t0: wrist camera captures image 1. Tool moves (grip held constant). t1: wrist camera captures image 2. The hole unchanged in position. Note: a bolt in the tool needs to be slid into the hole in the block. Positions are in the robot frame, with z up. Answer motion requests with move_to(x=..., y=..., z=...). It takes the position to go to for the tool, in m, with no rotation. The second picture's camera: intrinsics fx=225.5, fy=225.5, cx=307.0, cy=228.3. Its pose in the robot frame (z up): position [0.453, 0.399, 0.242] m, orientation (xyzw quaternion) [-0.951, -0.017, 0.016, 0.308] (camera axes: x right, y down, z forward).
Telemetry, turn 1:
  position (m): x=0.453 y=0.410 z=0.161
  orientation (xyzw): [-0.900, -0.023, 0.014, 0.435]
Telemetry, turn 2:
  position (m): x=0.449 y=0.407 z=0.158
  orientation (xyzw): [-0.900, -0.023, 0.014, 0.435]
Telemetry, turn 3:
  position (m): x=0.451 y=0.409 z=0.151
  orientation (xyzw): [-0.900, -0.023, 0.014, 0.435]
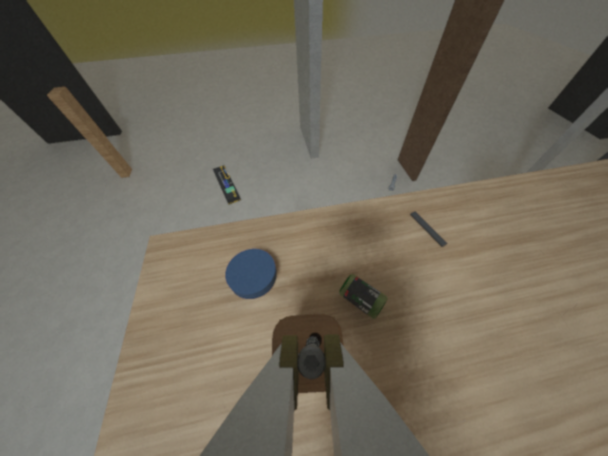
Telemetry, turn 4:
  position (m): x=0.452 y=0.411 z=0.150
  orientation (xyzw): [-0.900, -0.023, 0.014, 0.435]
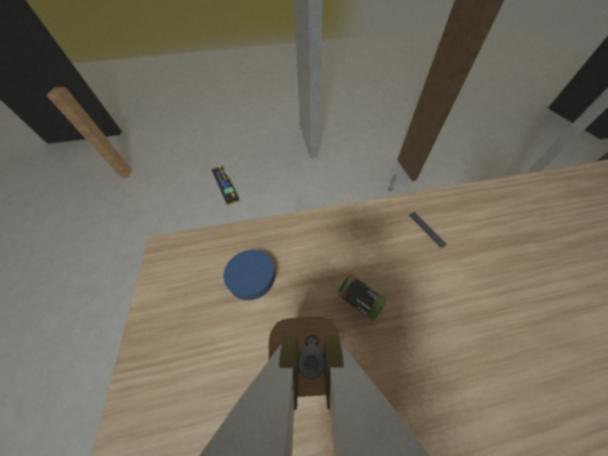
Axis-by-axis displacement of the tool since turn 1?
x=-0.001 y=0.001 z=-0.011
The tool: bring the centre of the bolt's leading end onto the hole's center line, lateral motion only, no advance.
move_to(x=0.452, y=0.411, z=0.150)
